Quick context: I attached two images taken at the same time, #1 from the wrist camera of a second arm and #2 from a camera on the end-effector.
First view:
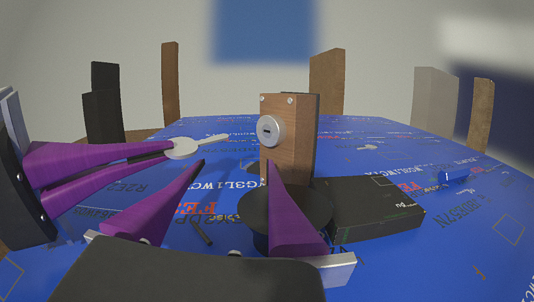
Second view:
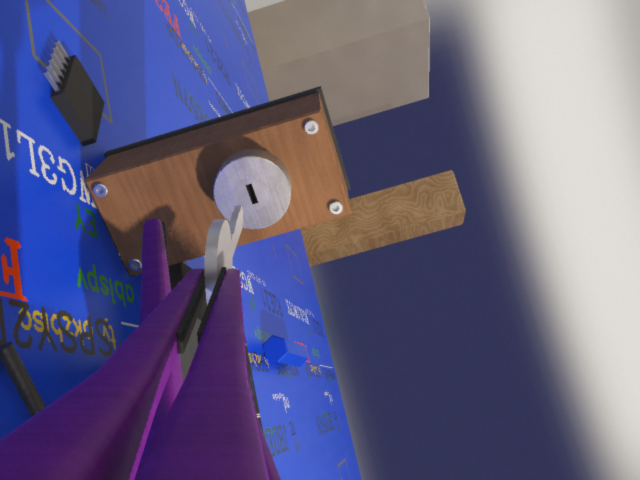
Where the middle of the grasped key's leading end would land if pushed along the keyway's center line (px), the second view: (249, 176)
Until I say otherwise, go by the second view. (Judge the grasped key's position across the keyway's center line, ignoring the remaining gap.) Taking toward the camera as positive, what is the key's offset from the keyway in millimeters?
7 mm
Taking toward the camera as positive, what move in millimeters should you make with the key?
-7 mm
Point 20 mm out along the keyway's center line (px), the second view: (247, 212)
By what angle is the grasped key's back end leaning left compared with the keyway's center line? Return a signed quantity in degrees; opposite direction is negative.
2
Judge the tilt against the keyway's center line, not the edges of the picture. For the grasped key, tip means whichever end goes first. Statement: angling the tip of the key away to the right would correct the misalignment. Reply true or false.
false
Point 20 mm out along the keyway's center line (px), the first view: (250, 134)
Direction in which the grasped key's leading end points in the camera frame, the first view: [0.72, -0.24, 0.66]
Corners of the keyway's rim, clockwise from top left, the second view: (245, 185), (251, 183), (258, 202), (252, 204)
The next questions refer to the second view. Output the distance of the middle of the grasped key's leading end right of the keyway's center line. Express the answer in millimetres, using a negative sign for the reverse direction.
-3
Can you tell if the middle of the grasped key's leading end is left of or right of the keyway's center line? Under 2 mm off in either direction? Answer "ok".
Left
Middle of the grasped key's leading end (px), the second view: (239, 213)
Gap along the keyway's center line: 39 mm
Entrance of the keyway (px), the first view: (266, 131)
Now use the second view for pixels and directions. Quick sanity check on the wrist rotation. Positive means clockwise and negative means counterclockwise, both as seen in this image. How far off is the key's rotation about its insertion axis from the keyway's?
17°
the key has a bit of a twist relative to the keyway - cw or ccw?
cw
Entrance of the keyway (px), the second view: (251, 194)
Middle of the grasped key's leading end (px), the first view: (228, 135)
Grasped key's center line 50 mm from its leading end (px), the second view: (215, 279)
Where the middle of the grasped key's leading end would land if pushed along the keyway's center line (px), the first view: (261, 128)
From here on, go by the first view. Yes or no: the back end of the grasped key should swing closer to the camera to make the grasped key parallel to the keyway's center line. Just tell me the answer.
Yes
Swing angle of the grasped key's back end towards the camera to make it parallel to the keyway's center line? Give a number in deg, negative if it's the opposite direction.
2
